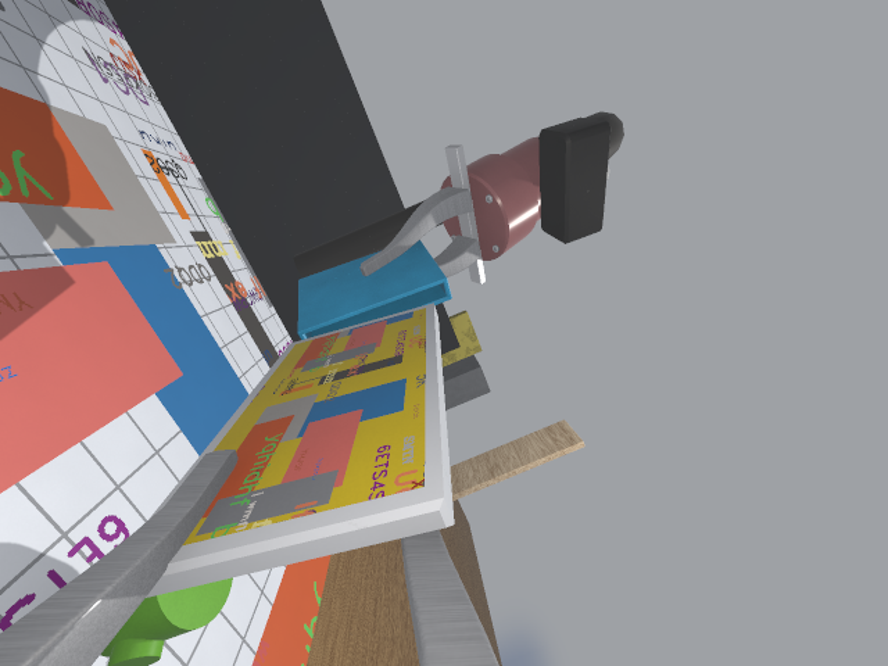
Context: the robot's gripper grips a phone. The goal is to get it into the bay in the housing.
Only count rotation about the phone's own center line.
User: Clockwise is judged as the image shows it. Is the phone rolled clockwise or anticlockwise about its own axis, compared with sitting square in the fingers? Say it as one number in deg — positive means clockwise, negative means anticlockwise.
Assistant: -15
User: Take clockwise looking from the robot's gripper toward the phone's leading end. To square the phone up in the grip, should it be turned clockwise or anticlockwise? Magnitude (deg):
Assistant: clockwise, 15°
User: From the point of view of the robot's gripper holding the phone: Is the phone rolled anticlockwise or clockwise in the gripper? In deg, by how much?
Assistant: anticlockwise, 15°
